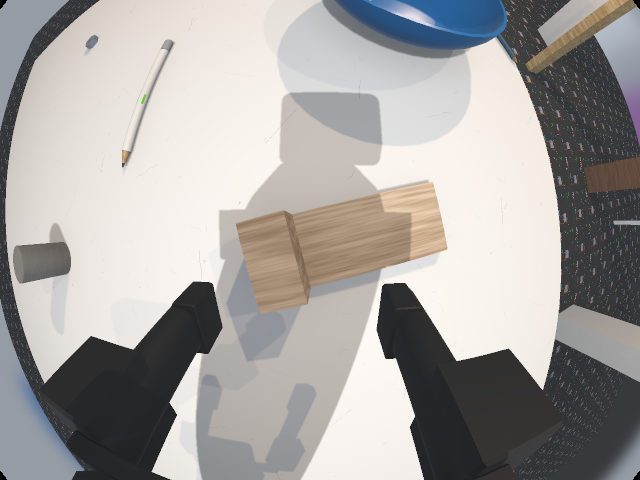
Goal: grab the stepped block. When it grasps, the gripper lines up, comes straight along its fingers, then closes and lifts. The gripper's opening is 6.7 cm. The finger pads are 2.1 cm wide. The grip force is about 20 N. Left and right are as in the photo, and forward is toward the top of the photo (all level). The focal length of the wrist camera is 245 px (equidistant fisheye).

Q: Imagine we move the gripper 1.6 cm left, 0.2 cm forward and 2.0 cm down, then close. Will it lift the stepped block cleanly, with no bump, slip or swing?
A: No
